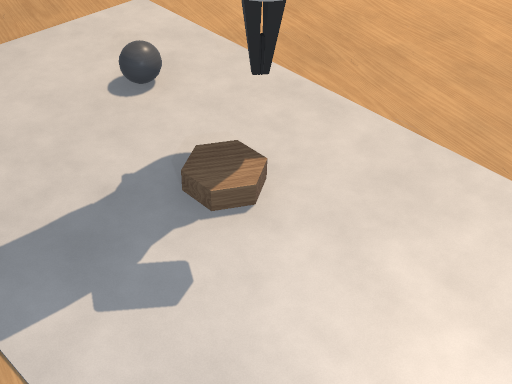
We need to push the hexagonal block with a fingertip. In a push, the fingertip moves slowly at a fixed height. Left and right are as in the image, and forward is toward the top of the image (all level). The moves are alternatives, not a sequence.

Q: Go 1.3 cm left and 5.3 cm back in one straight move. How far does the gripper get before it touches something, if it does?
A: All the way

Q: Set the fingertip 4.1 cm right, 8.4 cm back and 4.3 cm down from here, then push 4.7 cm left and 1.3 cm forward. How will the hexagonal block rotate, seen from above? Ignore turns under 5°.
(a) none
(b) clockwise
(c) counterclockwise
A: a

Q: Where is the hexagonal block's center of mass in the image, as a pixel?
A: [224, 174]
